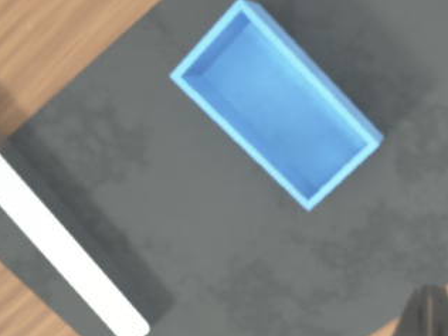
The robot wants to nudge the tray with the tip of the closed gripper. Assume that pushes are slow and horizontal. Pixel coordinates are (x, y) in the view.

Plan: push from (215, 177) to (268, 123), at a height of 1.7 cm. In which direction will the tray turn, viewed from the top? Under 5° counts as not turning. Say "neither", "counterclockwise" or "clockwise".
neither
